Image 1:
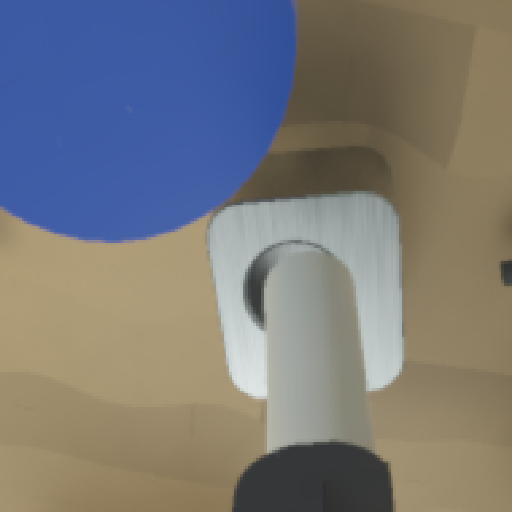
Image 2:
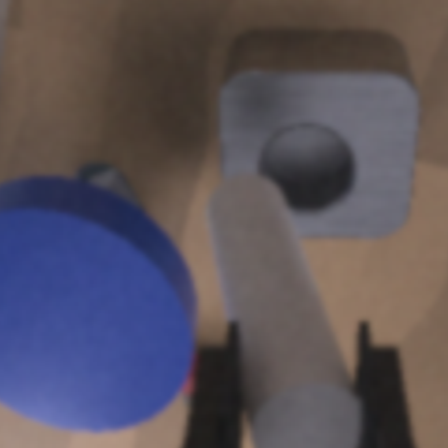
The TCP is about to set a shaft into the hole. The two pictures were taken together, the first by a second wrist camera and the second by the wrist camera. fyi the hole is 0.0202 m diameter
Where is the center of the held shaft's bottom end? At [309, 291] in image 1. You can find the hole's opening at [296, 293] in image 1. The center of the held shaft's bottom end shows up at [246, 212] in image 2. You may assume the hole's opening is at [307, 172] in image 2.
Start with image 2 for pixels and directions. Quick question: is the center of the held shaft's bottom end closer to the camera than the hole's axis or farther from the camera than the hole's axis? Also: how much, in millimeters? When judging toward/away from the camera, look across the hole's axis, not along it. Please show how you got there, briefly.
Image 2: tip at [246, 212], hole at [307, 172]
Image 1: tip at [309, 291], hole at [296, 293]
Let g be the gap along the axis, d the offset away from image 2's camera, and s the offset to the right in image 2
s ≈ -12.3 mm
In image 2 it looks 7.2 mm out along the axis: 0.42 g + 0.9 d + 0.07 s = 7.2
In image 1 it looks 2.3 mm across the axis (right is positive): -0.99 d + 0.11 s = 2.3
Solving: g = 27.1 mm, d = -3.7 mm
So: 3.7 mm closer
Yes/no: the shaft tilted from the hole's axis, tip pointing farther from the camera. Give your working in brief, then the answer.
If it were straight, the shaft would be seen about 28° from end-on
It's seen about 26° from end-on
Its tail end leans 28 - 26 = 2° closer to the camera, so its tip points farther from the camera
So: yes
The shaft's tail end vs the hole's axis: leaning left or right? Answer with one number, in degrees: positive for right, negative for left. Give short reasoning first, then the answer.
Tip at [246, 212]
50 mm back along its center line: [288, 357]
If it were straight, that would be at [230, 370]
The difference has a component of 57.2 px right
At about 6.71 px/mm, that's 57.2 / 6.71 = 8.5 mm
Its tail end leans asin(8.5 / 50) = 10° that way, so its tip points left
So: 10
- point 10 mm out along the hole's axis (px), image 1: [295, 315]
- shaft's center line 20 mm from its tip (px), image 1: [315, 364]
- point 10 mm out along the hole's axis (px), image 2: [307, 192]
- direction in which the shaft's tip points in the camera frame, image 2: [-0.17, -0.61, 0.77]
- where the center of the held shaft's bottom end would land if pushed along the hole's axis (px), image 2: [251, 153]
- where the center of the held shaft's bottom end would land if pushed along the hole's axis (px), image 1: [311, 233]
